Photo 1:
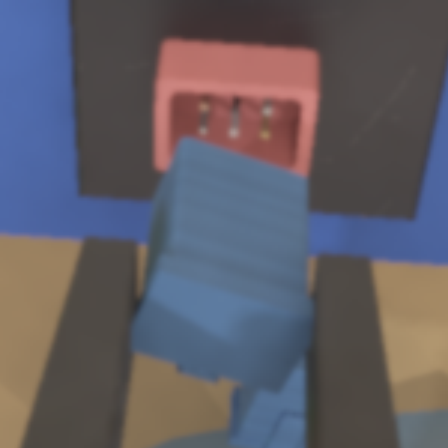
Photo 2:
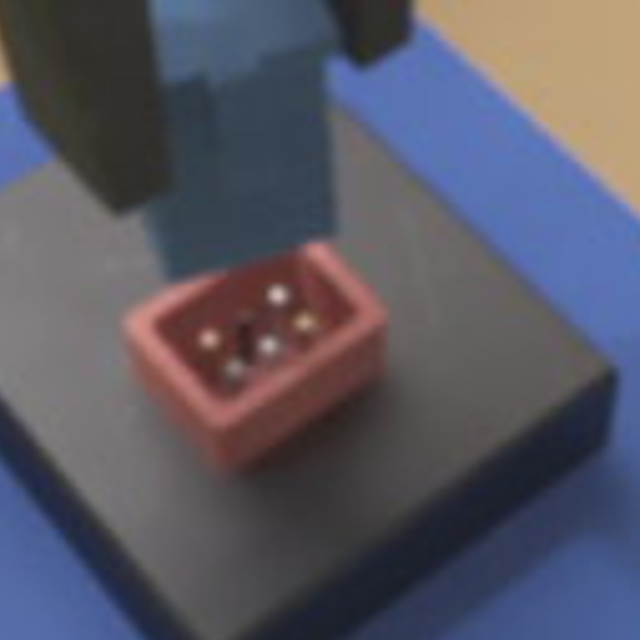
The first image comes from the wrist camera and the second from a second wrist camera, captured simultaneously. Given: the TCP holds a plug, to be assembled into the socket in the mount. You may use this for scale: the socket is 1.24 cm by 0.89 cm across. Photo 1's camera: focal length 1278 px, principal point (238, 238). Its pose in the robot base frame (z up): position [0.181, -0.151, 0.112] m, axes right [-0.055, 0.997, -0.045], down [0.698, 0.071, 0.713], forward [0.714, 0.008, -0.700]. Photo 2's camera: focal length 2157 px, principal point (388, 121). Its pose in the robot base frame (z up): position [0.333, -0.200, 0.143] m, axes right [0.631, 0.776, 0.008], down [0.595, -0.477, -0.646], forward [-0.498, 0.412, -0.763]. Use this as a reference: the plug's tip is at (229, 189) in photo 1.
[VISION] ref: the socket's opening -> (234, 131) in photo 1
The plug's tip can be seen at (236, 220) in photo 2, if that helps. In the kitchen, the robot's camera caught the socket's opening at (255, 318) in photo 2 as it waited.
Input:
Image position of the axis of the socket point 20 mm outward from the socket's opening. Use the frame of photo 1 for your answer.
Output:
(222, 287)
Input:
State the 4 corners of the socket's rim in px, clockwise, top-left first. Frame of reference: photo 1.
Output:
(169, 90), (303, 99), (295, 170), (168, 161)
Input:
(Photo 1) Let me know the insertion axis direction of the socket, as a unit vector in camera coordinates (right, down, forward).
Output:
[0.04, -0.71, 0.70]
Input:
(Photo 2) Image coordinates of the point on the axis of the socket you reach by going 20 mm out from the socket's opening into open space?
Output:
(243, 131)
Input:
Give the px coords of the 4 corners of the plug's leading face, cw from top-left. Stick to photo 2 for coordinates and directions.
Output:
(132, 202), (301, 151), (343, 238), (168, 292)
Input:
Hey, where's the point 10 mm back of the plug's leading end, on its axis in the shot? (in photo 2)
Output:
(222, 113)
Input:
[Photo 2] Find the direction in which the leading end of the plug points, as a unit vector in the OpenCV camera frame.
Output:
[0.04, 0.70, 0.71]
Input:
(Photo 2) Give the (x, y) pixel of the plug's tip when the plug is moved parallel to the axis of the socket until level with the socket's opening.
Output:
(243, 304)
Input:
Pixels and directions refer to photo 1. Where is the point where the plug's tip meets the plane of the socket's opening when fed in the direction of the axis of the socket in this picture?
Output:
(234, 119)
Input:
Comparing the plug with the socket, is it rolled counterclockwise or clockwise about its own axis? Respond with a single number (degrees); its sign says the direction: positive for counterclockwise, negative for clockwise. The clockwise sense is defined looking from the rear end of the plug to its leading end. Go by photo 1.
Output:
-18
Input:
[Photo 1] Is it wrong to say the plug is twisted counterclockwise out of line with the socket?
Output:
Yes
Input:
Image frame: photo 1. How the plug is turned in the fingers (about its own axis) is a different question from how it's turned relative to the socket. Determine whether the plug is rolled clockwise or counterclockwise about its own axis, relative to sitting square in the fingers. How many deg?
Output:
18° clockwise
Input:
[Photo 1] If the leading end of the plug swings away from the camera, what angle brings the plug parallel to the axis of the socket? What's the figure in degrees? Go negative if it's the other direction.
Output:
-5
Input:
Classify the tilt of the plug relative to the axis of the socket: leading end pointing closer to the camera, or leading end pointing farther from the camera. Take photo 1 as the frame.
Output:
farther
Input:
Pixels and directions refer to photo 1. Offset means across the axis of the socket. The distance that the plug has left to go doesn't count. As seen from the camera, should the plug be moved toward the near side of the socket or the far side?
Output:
far
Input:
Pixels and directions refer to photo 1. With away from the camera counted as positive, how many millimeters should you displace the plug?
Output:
1.5 mm
